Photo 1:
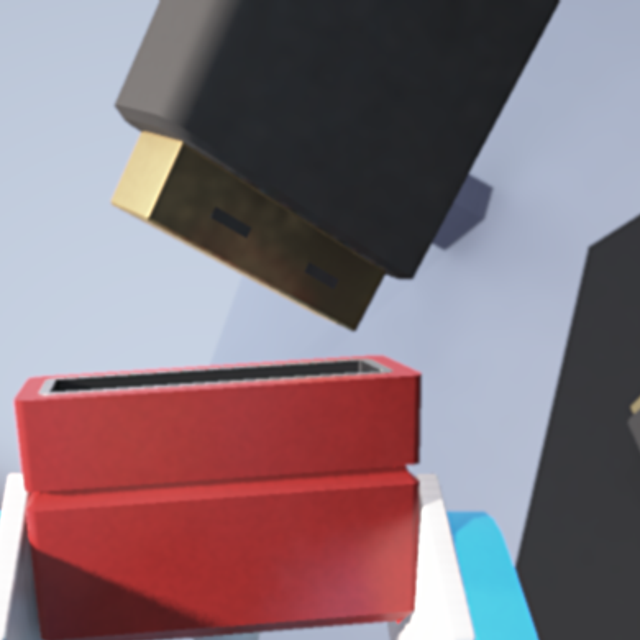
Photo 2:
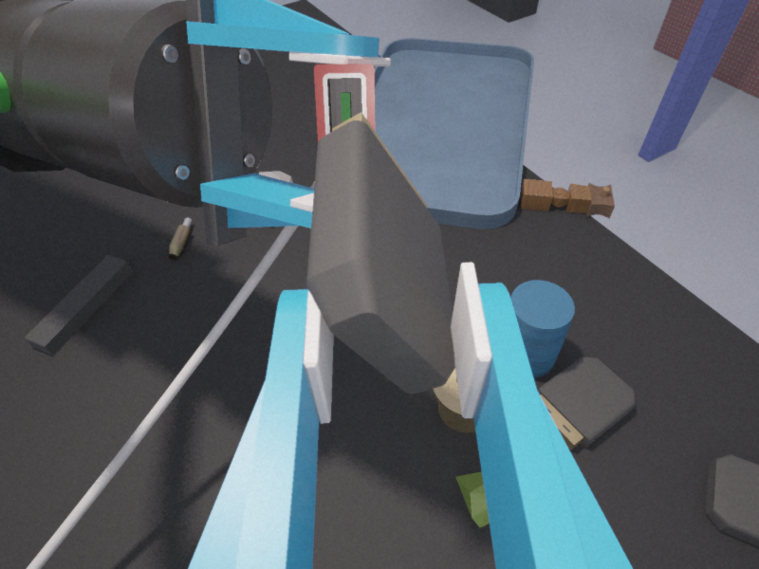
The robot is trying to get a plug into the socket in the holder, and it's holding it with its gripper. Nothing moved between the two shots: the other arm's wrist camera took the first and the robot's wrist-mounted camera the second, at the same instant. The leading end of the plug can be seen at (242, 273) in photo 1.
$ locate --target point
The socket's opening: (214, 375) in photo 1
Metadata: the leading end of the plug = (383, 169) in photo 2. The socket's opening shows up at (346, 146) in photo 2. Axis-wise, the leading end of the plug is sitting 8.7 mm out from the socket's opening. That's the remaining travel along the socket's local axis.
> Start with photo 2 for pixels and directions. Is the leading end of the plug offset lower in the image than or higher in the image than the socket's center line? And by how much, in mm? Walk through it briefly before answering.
Tip at (383, 169), socket at (346, 146)
Gap along the axis ≈ 8.7 mm
Pushed straight in, it lands at (382, 163)
Its miss has a component of 16.8 px down in the image
Scale that way ≈ 4.32 px/mm
Offset = 16.8 / 4.32 = 3.9 mm
Answer: lower, 3.9 mm
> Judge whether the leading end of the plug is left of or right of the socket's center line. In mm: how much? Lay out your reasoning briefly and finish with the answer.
Tip at (383, 169), socket at (346, 146)
Gap along the axis ≈ 8.7 mm
Pushed straight in, it lands at (382, 163)
Its miss has a component of 35.5 px right
Scale that way ≈ 4.23 px/mm
Offset = 35.5 / 4.23 = 8.4 mm
Answer: right, 8.4 mm
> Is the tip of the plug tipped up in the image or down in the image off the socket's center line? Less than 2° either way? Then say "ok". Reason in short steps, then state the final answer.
Tip at (383, 169)
30 mm back along its center line: (388, 271)
If it were straight, that would be at (386, 197)
The difference has a component of 80.0 px down in the image
At about 5.46 px/mm, that's 80.0 / 5.46 = 14.7 mm
Its back end leans asin(14.7 / 30) = 29° that way, so its tip points up in the image
Answer: up
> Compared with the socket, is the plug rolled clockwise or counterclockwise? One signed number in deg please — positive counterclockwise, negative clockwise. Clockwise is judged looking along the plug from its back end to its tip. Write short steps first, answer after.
Across its tip, its midline runs from (369, 175) to (397, 162)
Matched to the socket, that would run from (367, 169) to (399, 168)
So it's rolled about 31° counterclockwise
Answer: +31
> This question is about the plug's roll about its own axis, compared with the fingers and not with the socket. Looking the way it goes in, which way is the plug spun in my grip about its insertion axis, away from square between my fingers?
Counterclockwise
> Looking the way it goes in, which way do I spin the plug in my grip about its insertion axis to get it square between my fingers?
Clockwise
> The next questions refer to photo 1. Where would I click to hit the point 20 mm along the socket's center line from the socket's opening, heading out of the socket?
(203, 145)
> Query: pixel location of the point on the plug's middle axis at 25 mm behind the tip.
(362, 26)
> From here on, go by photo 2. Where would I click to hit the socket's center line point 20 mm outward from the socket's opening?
(341, 158)
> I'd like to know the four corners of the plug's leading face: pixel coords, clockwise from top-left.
(332, 127), (361, 111), (427, 204), (400, 216)
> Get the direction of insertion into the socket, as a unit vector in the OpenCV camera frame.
[-0.01, -0.37, 0.93]
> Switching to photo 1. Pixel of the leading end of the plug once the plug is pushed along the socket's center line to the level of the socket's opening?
(245, 360)
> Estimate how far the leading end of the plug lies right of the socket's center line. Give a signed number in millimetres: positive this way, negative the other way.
+3.1
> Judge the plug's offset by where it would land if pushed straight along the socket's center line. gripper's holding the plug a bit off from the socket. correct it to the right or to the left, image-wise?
to the left
